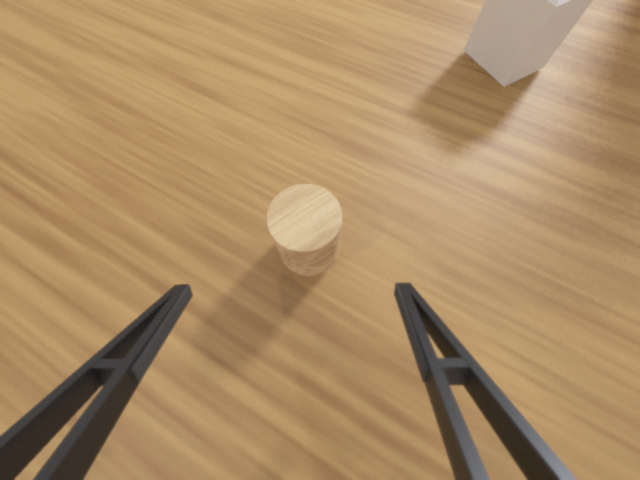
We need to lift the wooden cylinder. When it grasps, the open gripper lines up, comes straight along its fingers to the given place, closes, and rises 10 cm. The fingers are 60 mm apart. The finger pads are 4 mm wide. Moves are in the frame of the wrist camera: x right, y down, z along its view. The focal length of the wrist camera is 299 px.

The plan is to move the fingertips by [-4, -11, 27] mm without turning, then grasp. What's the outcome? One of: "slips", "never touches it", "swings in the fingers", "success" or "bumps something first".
slips

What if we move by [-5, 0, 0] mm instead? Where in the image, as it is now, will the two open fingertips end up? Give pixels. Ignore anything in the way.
[176, 289] and [378, 288]

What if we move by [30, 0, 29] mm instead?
[298, 277] and [452, 276]

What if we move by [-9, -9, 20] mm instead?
[191, 255] and [356, 253]

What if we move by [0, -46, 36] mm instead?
[228, 164] and [372, 162]

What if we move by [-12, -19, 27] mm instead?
[188, 228] and [344, 226]

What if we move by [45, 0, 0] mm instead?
[344, 289] and [549, 288]

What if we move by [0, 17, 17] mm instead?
[212, 328] and [382, 328]
